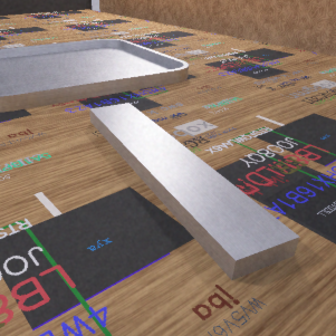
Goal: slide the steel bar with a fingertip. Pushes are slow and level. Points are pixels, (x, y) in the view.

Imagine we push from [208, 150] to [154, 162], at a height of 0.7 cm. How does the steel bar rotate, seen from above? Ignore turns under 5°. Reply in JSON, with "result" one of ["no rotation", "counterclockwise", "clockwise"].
{"result": "no rotation"}
